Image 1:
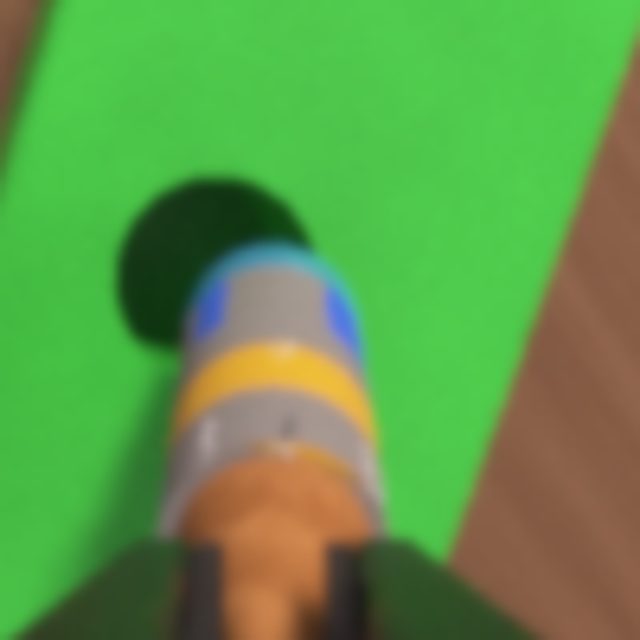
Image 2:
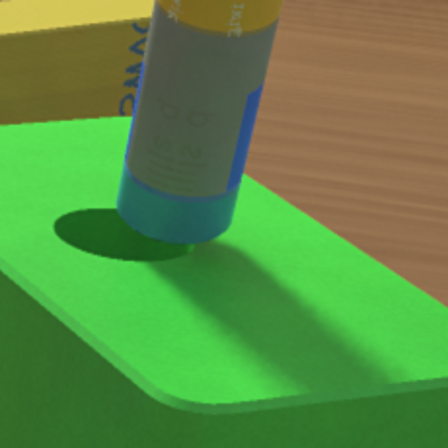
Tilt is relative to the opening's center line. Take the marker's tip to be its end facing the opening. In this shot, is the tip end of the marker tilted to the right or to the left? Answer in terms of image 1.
It's tilted to the right.
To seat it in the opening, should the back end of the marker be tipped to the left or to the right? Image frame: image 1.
right
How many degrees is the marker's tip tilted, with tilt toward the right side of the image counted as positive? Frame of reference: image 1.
9°
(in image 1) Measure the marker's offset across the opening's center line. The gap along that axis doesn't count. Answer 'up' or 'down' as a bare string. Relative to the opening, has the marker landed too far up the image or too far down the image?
down
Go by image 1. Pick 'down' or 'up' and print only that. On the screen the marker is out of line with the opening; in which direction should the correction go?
up
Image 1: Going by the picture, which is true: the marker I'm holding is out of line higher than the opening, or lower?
lower
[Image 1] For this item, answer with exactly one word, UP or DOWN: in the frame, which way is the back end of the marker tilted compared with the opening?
DOWN
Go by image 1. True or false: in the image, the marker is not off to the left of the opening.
True
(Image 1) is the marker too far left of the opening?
no
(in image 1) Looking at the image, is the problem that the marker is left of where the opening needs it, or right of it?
It's right of it.
